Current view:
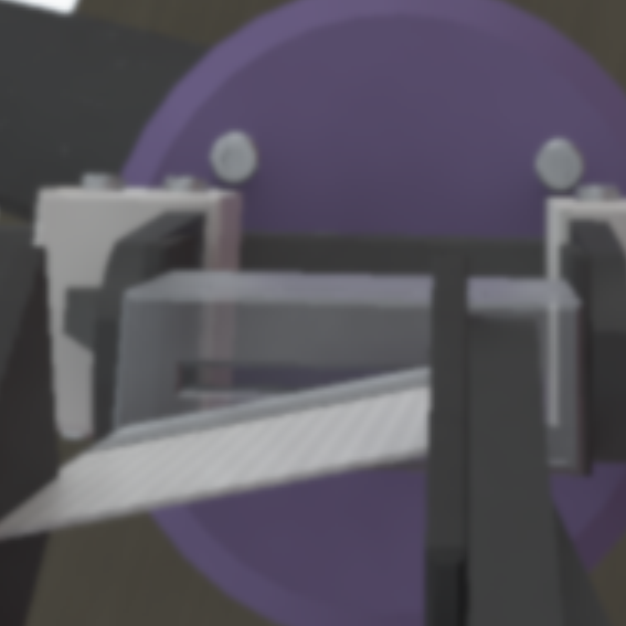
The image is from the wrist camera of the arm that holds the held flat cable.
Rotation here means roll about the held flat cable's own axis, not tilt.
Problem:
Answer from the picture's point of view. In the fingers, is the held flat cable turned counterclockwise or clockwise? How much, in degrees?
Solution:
12° counterclockwise

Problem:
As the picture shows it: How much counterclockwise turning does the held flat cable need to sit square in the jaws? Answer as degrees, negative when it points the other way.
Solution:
-12

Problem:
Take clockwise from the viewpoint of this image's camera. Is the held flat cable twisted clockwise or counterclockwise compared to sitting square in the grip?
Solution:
Counterclockwise
